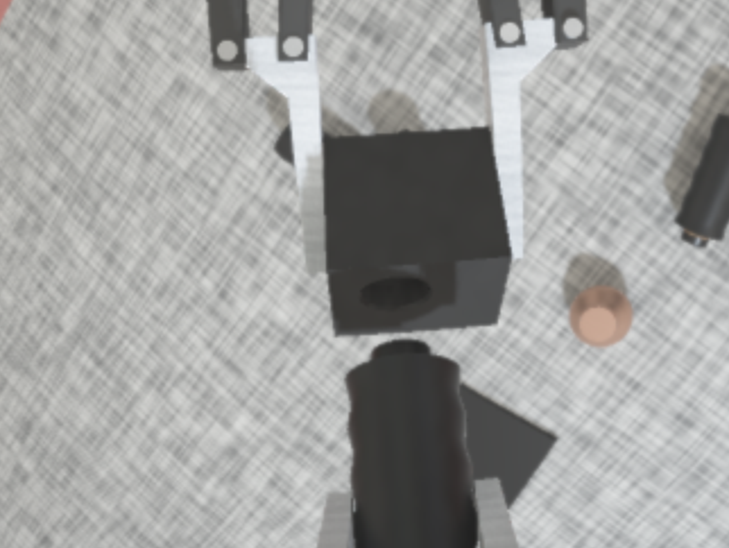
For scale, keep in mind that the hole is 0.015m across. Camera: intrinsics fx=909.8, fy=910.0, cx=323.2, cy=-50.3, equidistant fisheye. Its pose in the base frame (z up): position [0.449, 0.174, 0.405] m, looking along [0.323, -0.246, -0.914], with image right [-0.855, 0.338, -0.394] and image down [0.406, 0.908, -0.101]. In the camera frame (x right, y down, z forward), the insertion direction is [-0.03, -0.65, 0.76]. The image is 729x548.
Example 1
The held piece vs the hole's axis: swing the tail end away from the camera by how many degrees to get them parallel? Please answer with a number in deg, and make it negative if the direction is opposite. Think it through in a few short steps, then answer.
Leading end at [400, 350]
30 mm back along its center line: [411, 480]
If it were straight, that would be at [410, 481]
The difference has a component of 0.3 px nearer to the camera
At about 1.26 px/mm, that's 0.3 / 1.26 = 0.2 mm
Its tail end leans asin(0.2 / 30) = 0° that way
Answer: 0

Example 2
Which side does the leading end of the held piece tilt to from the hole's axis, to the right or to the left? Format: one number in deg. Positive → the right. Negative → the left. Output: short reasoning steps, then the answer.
Leading end at [400, 350]
30 mm back along its center line: [411, 480]
If it were straight, that would be at [410, 481]
The difference has a component of 1.2 px to the right
At about 5.03 px/mm, that's 1.2 / 5.03 = 0.2 mm
Its tail end leans asin(0.2 / 30) = 0° that way
Answer: 0

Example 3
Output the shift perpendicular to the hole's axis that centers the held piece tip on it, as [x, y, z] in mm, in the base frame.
[-1.4, -1.9, 2.4]

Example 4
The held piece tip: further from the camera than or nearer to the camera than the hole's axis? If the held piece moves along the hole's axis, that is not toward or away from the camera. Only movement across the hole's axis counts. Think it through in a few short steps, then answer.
Leading end at [400, 350], hole at [395, 294]
Gap along the axis ≈ 12.3 mm
Pushed straight in, it lands at [396, 301]
Its miss has a component of 6.8 px further from the camera
Scale that way ≈ 2.0 px/mm
Offset = 6.8 / 2.0 = 3.4 mm
Answer: further

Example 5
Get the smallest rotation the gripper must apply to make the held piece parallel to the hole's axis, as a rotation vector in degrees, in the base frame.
[0, 0, 0]

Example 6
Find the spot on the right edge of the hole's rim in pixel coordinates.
[429, 291]

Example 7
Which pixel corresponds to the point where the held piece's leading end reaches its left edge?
[371, 353]

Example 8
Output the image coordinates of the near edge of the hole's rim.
[394, 278]

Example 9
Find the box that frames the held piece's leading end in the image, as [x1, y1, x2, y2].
[371, 338, 429, 362]

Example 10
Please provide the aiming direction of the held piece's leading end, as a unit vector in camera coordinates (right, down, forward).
[-0.03, -0.65, 0.76]

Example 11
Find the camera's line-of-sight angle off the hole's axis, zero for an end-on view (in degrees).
63

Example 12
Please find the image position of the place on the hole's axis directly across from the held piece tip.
[399, 344]

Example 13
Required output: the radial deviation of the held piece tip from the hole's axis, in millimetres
3.4
